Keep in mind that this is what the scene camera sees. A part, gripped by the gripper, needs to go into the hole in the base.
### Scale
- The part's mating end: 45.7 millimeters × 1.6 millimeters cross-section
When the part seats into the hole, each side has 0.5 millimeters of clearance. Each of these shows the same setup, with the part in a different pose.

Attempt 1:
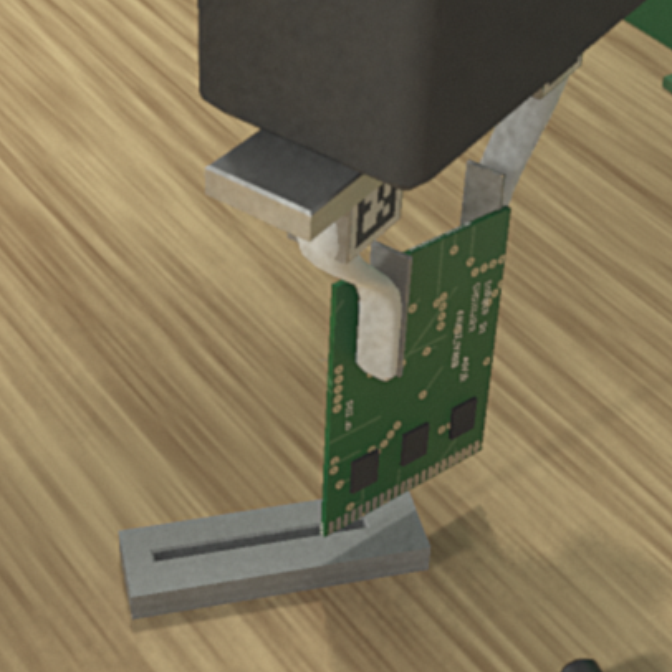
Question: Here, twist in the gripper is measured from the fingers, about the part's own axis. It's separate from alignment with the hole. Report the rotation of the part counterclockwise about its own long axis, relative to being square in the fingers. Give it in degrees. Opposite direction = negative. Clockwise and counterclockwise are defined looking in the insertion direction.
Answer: -16

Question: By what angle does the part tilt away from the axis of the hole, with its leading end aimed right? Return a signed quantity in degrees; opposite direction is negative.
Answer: 0

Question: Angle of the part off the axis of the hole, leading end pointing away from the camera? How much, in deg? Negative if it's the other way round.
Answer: -2
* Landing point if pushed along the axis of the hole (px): [401, 509]

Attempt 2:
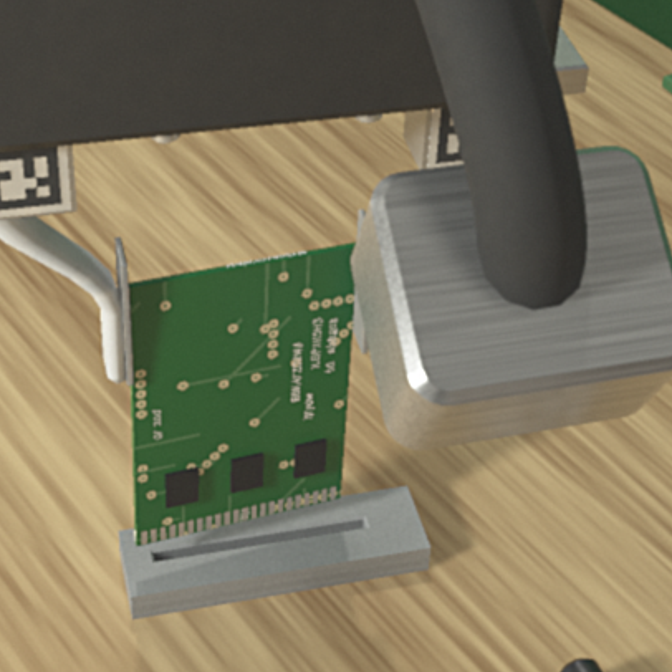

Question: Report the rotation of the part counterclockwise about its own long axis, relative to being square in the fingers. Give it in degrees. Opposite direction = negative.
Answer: 8

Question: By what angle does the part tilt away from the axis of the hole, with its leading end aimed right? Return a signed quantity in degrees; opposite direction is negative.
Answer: -1

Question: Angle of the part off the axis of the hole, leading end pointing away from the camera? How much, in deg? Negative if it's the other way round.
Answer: -3
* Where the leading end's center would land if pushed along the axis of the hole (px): [239, 543]

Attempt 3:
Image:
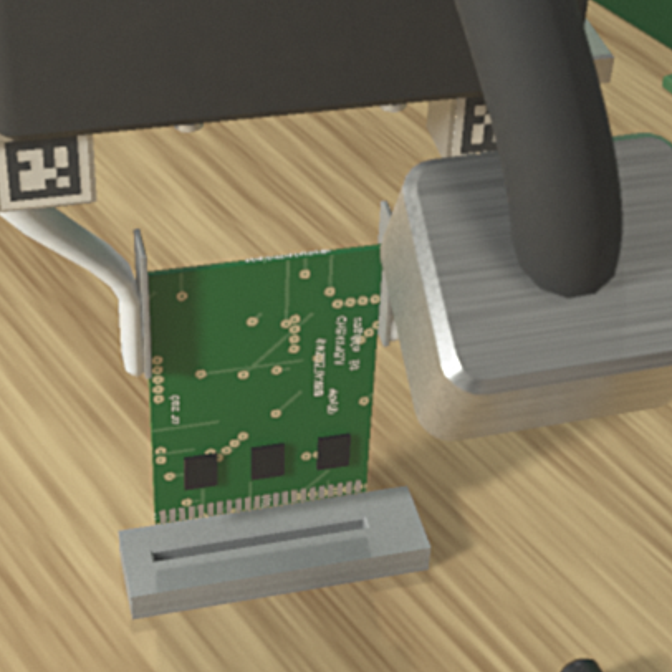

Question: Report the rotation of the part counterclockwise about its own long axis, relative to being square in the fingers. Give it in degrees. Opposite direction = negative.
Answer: 0

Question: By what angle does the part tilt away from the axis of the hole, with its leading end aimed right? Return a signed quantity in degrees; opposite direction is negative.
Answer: 0

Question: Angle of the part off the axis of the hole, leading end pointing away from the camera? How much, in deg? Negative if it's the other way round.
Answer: 0
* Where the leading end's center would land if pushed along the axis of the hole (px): [261, 538]

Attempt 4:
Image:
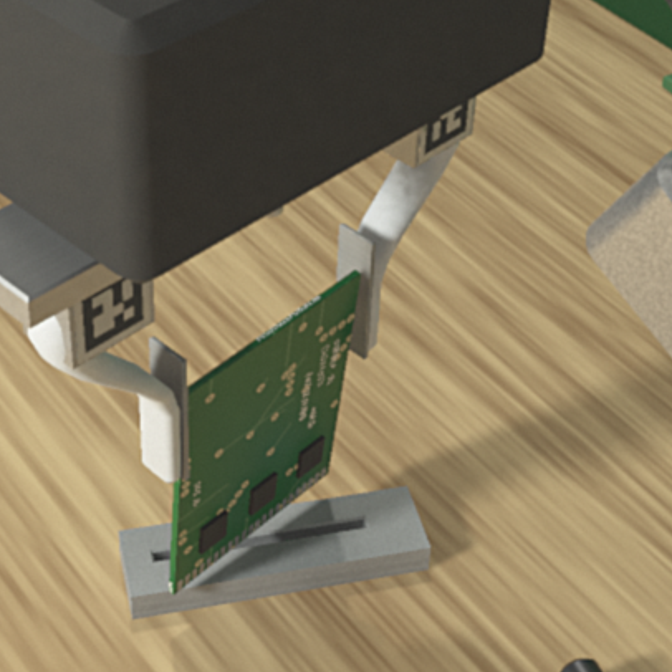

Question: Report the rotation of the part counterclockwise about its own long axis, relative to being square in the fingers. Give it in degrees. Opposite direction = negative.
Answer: 0

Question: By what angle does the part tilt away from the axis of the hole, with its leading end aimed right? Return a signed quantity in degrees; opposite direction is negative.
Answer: -3

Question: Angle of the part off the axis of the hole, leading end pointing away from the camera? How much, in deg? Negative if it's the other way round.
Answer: 9
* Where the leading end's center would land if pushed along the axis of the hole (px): [251, 543]

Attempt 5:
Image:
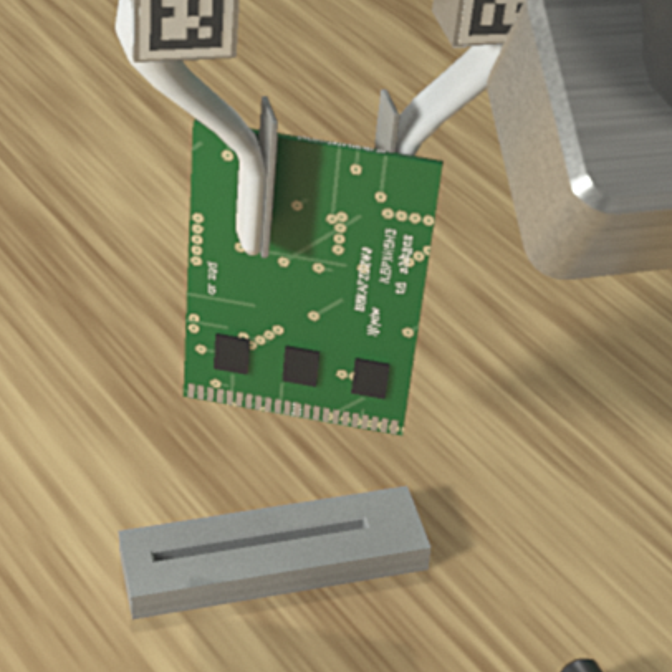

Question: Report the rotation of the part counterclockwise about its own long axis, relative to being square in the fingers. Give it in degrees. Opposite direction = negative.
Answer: -24

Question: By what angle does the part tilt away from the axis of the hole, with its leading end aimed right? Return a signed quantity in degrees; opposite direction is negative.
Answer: -2

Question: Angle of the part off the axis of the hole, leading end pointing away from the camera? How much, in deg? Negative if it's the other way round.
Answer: -1
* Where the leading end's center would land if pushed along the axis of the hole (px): [289, 533]

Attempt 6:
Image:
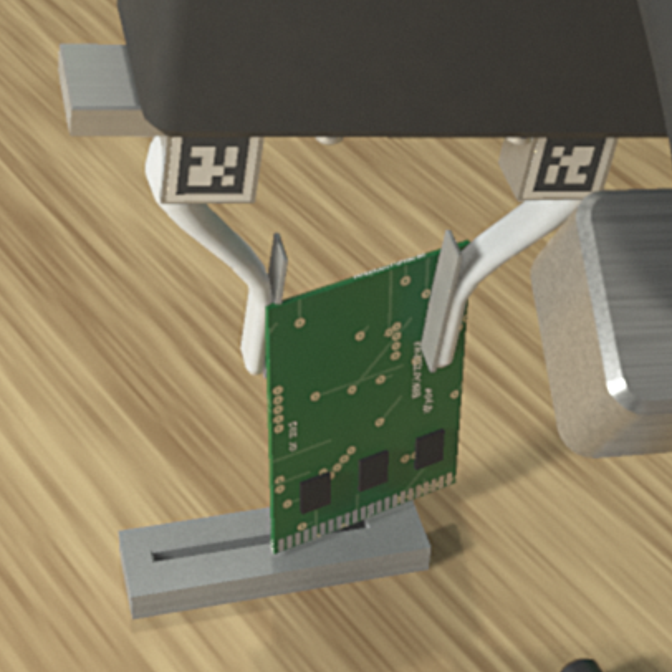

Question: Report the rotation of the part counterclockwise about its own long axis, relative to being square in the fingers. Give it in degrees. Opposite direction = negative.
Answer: 16

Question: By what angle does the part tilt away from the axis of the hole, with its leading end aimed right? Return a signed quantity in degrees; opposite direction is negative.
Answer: 2

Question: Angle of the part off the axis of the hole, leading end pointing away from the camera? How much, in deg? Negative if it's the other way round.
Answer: -2
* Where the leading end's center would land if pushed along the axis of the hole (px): [365, 521]

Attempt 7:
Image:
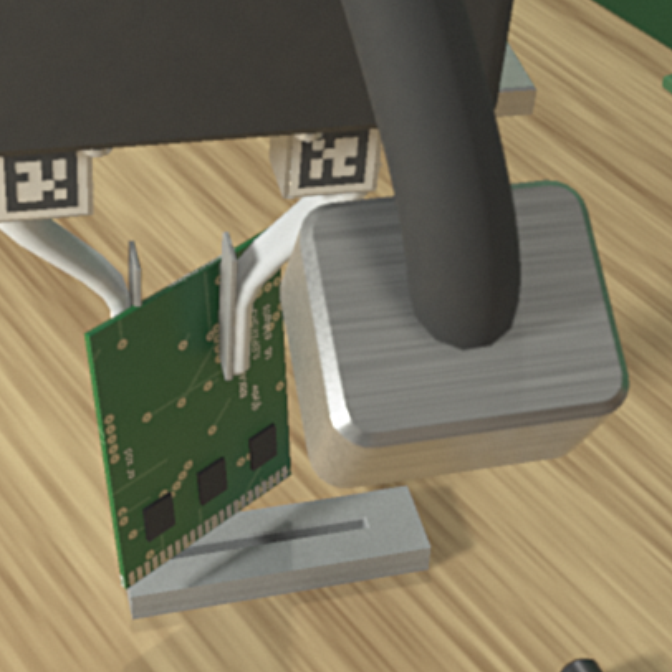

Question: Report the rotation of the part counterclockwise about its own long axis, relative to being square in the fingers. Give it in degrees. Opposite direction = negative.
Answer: 30

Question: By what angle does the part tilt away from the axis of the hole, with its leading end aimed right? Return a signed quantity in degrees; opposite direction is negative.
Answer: 3

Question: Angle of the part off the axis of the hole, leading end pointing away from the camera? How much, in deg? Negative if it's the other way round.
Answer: -1
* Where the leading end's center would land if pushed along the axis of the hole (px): [210, 558]
